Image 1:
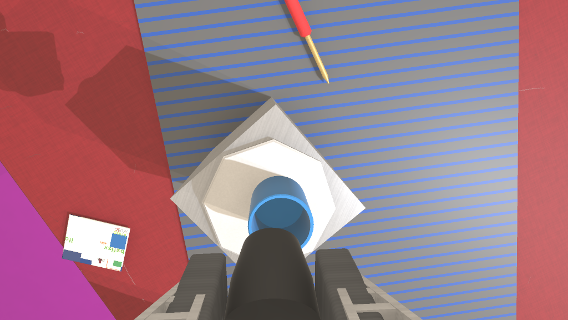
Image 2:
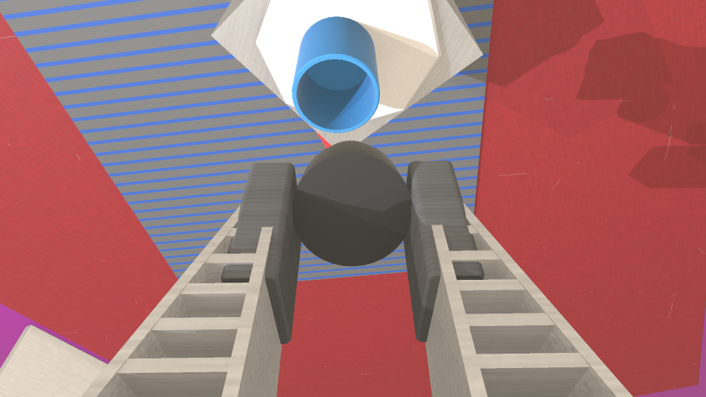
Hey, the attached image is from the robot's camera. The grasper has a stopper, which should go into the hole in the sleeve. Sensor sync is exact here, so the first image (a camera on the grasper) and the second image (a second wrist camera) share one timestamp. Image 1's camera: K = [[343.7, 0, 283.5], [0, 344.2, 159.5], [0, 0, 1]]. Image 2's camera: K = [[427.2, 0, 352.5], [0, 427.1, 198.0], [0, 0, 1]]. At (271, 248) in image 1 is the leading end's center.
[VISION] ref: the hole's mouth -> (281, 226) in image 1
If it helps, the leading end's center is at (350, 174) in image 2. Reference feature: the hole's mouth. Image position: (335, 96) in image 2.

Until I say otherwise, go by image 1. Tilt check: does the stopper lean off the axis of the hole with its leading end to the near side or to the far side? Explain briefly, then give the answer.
If it were straight, the stopper would be seen about 26° from end-on
It's seen about 48° from end-on
Its rear end leans 48 - 26 = 22° to the far side, so its leading end points to the near side
Answer: Near side
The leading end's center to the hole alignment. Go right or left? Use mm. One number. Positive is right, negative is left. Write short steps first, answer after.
Leading end at (271, 248), hole at (281, 226)
Gap along the axis ≈ 28.2 mm
Pushed straight in, it lands at (270, 213)
Its miss has a component of 9.8 px left
Scale that way ≈ 2.69 px/mm
Offset = 9.8 / 2.69 = 3.6 mm
Answer: 3.6
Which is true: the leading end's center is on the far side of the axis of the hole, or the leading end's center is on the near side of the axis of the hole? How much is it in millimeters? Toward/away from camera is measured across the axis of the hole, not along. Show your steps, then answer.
Image 1: leading end at (271, 248), hole at (281, 226)
Image 2: leading end at (350, 174), hole at (335, 96)
Let g be the gap along the axis, d the offset away from image 1's camera, and s the offset to the right in image 1
s ≈ -3.6 mm
In image 1 it looks 6.0 mm out along the axis: 0.39 g + 0.92 d + 0.03 s = 6.0
In image 2 it looks 18.0 mm out along the axis: 0.49 g - 0.87 d + 0.1 s = 18.0
Solving: g = 28.1 mm, d = -5.3 mm
Answer: 5.3 mm to the near side
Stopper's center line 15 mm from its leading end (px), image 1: (272, 293)
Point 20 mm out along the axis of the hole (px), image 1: (283, 250)
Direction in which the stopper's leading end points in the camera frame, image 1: [-0.04, -0.56, 0.83]
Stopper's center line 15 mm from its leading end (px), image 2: (351, 196)
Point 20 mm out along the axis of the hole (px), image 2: (334, 137)
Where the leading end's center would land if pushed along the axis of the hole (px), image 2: (349, 112)
